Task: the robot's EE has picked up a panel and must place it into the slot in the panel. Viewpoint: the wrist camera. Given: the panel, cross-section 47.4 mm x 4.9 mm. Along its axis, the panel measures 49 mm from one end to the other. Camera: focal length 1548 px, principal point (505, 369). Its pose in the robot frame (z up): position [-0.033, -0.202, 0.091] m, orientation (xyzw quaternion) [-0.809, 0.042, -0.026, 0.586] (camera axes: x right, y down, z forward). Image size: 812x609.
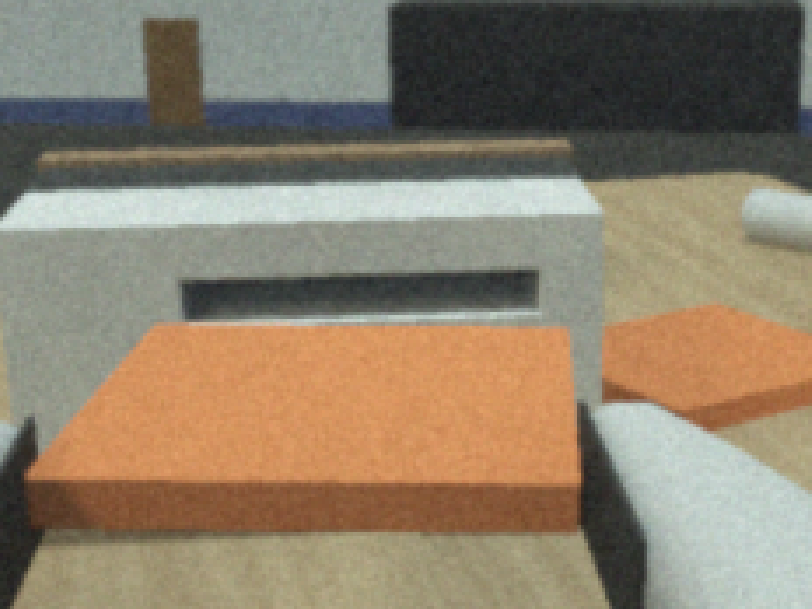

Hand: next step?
Swing the panel's rear end 7° right, pivoting on its leading end. Move the panel 3 mm toward the bottom of the picture. Then slide it straight in.
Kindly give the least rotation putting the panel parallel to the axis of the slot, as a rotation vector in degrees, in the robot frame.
[1, 0, 7]
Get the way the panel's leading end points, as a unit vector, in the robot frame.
[0.12, 0.99, -0.01]
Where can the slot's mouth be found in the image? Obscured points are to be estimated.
(362, 297)
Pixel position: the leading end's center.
(362, 345)
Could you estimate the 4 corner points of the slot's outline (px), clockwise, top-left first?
(180, 282), (539, 270), (539, 311), (183, 324)
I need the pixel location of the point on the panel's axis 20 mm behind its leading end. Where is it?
(341, 399)
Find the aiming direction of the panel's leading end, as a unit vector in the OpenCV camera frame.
[0.02, -0.30, 0.95]
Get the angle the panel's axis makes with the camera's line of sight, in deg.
18
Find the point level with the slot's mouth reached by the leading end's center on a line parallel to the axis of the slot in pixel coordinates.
(359, 274)
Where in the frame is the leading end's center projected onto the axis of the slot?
(366, 371)
